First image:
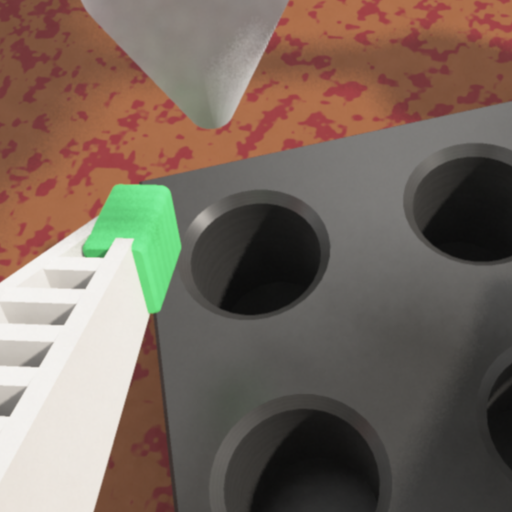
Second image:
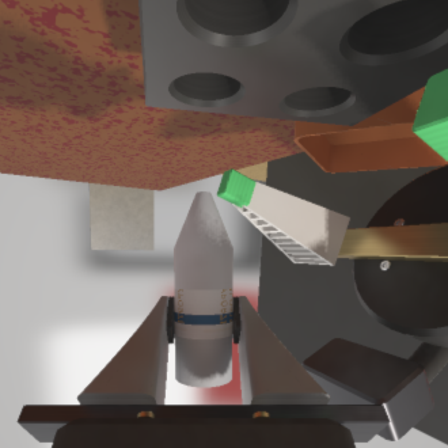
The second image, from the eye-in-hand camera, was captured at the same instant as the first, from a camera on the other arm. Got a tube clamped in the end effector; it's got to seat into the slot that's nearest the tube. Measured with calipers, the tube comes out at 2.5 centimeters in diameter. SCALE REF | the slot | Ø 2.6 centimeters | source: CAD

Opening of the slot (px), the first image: (253, 251)
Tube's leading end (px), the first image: (211, 112)
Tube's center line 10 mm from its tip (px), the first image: (202, 58)
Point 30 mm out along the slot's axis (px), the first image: (222, 149)
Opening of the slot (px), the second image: (206, 92)
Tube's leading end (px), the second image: (203, 193)
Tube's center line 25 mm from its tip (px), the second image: (203, 254)
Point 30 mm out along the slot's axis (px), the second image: (204, 173)
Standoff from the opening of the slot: 37.9 mm
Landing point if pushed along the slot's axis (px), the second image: (206, 91)
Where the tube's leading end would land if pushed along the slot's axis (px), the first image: (254, 251)

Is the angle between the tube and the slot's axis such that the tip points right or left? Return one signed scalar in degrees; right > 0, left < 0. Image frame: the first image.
-5.5

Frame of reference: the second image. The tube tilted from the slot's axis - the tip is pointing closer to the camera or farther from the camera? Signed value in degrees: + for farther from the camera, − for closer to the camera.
5.3

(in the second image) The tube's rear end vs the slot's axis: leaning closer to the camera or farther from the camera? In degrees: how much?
5.3° closer
